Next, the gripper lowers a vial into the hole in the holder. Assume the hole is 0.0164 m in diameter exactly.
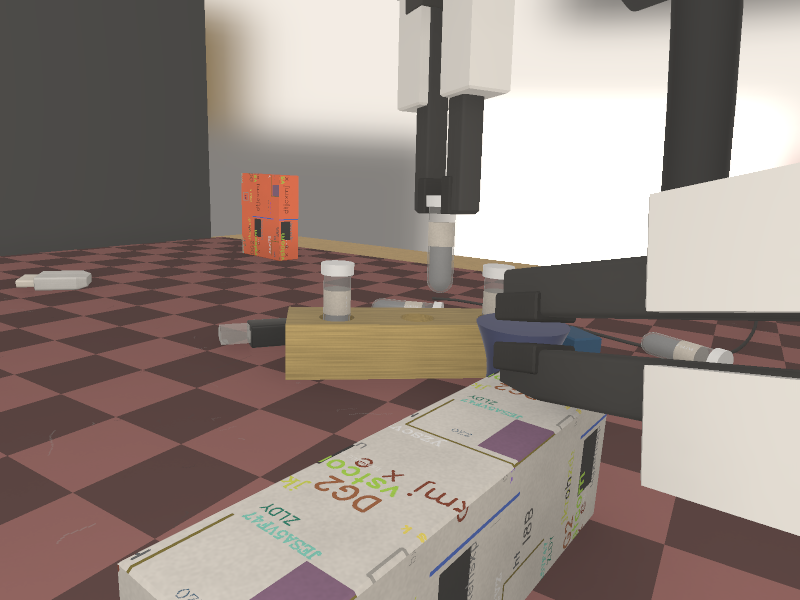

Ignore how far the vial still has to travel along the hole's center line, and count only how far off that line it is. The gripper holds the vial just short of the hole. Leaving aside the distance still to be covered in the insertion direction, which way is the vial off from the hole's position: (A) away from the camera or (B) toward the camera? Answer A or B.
A

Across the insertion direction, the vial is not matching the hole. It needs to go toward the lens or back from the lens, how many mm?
Toward the lens, 5.9 mm.

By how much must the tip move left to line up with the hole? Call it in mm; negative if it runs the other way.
9.9

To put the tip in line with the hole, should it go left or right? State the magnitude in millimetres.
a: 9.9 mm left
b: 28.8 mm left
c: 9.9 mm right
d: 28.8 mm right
a

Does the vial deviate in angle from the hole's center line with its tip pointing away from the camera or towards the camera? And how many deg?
3° towards
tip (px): (439, 292)
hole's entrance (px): (417, 317)
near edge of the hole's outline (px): (416, 321)
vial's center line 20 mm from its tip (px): (440, 251)
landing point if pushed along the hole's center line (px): (438, 315)
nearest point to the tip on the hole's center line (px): (418, 293)
